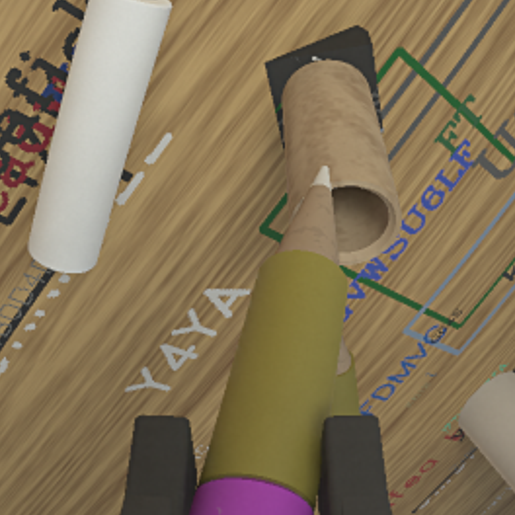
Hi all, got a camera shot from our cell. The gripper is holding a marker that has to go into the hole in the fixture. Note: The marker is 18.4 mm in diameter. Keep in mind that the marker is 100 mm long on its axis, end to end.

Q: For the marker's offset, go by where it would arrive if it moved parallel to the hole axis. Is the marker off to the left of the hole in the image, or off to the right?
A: It's off to the left.

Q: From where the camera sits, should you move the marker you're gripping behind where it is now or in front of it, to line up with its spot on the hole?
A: Behind

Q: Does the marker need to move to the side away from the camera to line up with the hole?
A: Yes

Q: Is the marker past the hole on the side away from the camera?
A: No

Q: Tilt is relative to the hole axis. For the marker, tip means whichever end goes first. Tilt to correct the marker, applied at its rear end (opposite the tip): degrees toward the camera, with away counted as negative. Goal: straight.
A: -3°

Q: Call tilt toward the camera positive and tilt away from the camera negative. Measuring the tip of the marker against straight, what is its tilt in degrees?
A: -3°

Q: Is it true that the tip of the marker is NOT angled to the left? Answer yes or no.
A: yes

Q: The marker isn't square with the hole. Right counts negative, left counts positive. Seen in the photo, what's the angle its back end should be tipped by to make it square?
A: -10°
